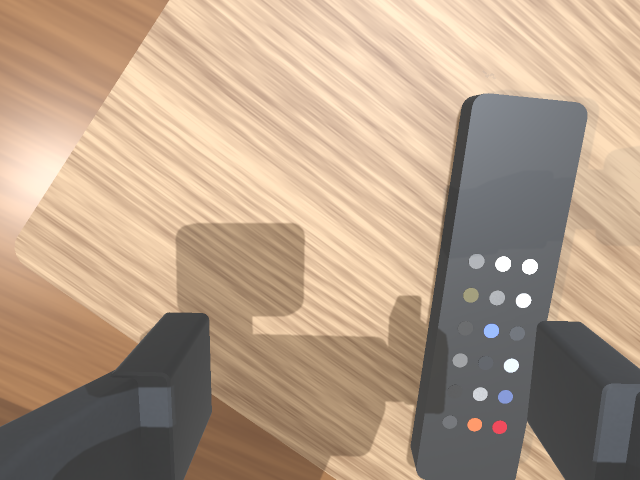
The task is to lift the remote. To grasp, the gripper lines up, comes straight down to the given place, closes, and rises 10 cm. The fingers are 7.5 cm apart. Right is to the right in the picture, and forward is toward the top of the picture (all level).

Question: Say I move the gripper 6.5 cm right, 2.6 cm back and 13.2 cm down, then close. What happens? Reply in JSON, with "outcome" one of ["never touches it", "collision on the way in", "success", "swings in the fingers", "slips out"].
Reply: {"outcome": "success"}

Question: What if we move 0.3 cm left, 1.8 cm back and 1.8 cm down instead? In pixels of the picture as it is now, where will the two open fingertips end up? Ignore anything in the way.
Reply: (216, 398) and (489, 405)

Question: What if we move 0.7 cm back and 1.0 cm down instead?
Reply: (220, 373) and (514, 380)
